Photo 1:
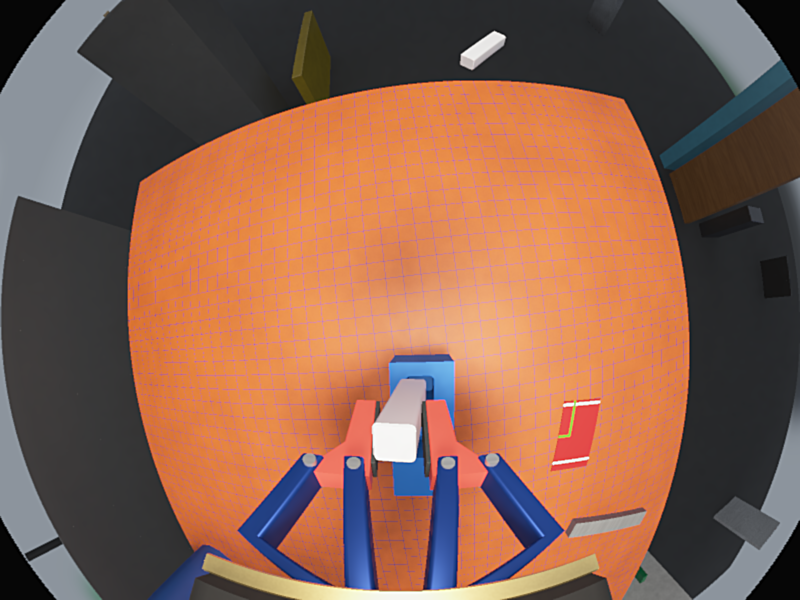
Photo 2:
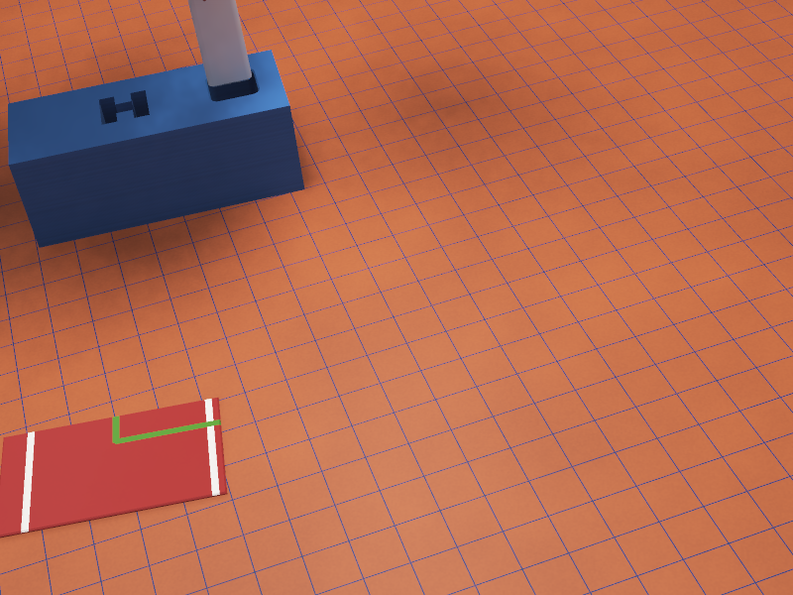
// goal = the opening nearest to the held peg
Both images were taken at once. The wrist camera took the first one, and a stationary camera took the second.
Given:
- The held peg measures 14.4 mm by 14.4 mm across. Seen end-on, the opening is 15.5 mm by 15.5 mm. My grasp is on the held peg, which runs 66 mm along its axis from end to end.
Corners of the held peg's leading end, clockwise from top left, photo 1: (401, 379), (424, 380), (424, 402), (401, 401)
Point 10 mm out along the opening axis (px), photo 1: (419, 394)
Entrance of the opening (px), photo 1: (419, 390)
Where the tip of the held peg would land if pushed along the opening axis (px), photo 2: (229, 78)
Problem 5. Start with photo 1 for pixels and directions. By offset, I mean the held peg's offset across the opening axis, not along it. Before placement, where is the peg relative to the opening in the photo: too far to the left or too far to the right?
It's too far to the left.
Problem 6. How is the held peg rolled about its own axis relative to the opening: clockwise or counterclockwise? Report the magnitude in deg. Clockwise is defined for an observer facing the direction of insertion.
Clockwise, 1°
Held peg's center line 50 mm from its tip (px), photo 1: (400, 425)
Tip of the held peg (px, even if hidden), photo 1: (412, 391)
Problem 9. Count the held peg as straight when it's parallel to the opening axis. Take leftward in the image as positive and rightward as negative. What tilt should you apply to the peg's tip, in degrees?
3°
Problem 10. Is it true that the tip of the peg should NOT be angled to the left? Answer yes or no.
no
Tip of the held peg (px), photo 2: (228, 74)
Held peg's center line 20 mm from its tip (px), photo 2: (215, 18)
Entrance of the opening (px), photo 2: (232, 84)
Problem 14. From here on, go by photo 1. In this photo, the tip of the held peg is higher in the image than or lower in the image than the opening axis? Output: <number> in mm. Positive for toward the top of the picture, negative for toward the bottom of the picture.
-0.4
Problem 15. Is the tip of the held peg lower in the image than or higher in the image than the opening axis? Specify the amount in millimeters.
Lower, 0.4 mm
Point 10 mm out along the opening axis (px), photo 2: (226, 57)
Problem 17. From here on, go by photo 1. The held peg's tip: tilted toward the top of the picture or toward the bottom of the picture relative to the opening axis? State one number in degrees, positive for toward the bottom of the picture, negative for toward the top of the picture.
-1
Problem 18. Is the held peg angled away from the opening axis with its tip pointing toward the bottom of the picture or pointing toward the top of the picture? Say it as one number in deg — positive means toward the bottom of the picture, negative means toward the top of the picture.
-1
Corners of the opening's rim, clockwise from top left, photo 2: (205, 77), (251, 67), (259, 91), (211, 101)
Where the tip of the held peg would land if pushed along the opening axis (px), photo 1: (412, 390)
